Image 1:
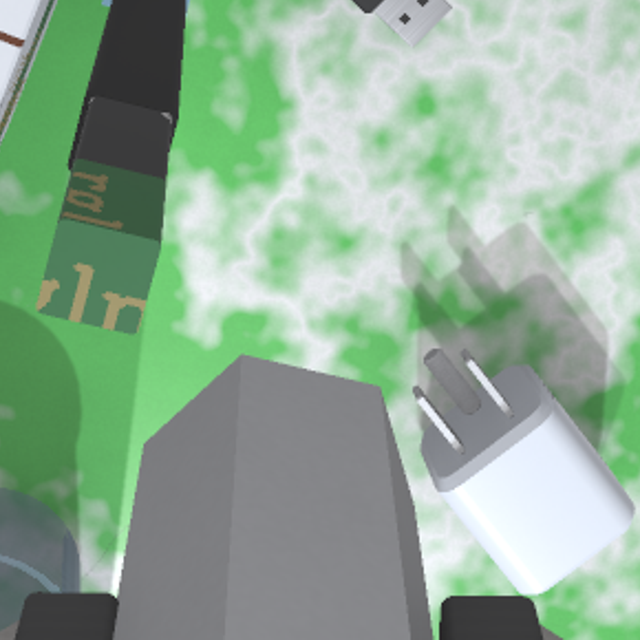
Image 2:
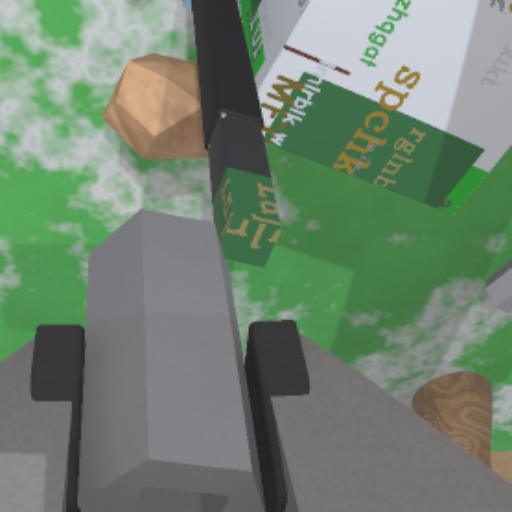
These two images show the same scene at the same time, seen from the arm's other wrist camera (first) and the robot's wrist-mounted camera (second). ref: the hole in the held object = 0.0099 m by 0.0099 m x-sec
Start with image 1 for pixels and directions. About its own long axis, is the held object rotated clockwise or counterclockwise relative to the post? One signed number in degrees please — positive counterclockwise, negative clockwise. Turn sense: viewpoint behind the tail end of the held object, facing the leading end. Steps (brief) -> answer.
Across its leading end, its midline runs from (152, 443) to (405, 501)
Matched to the post, that would run from (153, 441) to (405, 503)
So it's rolled about 1° counterclockwise
Final answer: 1
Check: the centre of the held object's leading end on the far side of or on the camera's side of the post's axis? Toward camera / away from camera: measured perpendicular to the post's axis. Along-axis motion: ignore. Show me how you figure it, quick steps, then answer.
Image 1: leading end at (280, 472), post at (98, 277)
Image 2: leading end at (160, 265), post at (248, 242)
Let g be the gap along the axis, d the offset away from image 1's camera, and s the offset to the right in image 1
s ≈ 16.0 mm
In image 1 it looks 13.0 mm out along the axis: 0.42 g + 0.9 d - 0.13 s = 13.0
In image 2 it looks 1.7 mm out along the axis: 0.63 g - 0.76 d - 0.17 s = 1.7
Solving: g = 17.4 mm, d = 8.6 mm
Final answer: far side
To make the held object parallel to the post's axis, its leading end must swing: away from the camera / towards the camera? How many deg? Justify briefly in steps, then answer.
Leading end at (280, 472)
10 mm back along its center line: (279, 550)
If it were straight, that would be at (286, 547)
The difference has a component of 3.0 px away from the camera
At about 11.84 px/mm, that's 3.0 / 11.84 = 0.3 mm
Its tail end leans asin(0.3 / 10) = 2° that way, so its leading end points towards the camera
Final answer: away, 2°
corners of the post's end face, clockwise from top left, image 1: (58, 217), (162, 242), (137, 335), (34, 312)
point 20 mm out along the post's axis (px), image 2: (257, 321)
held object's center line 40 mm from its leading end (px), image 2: (173, 480)
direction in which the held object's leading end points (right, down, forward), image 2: [0.03, -0.53, 0.85]
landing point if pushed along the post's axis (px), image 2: (161, 199)
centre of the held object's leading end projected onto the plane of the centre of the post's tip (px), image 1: (271, 368)
